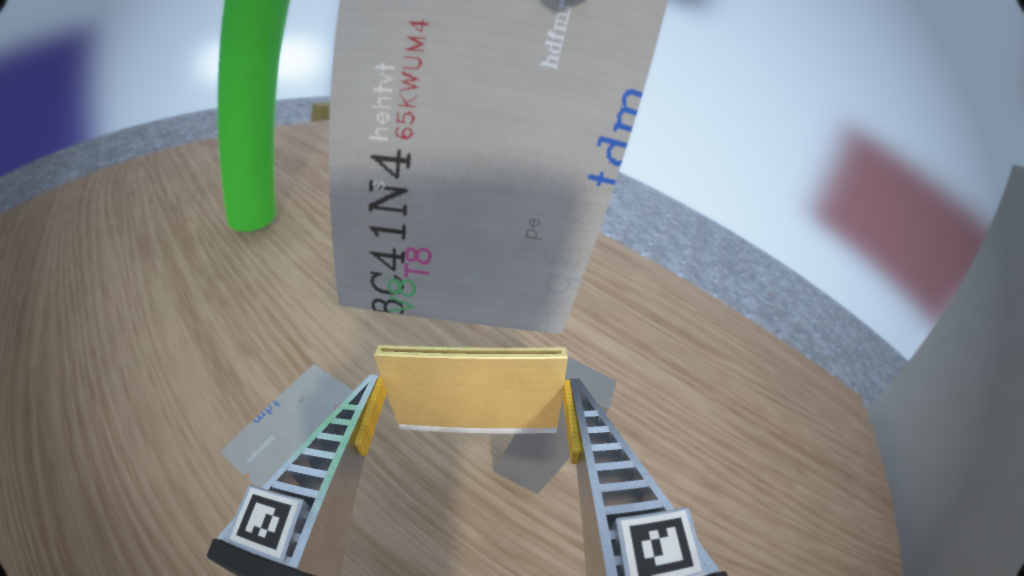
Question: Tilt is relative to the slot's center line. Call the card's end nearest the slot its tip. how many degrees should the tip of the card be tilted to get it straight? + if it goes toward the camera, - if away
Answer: +5°
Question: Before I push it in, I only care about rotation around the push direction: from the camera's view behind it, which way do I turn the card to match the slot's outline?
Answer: Clockwise
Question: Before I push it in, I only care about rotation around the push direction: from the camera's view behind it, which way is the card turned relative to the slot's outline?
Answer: Counterclockwise
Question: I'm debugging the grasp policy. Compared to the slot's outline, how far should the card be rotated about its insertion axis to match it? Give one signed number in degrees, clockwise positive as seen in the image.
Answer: 3°
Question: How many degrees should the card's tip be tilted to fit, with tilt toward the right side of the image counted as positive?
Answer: 10°
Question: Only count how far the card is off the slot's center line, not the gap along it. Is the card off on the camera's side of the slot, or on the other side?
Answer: the camera's side
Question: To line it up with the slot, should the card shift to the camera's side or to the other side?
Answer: the other side
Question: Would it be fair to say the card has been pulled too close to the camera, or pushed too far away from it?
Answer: pulled
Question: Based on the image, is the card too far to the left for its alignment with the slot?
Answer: Yes
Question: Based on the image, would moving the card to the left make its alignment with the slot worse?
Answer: Yes
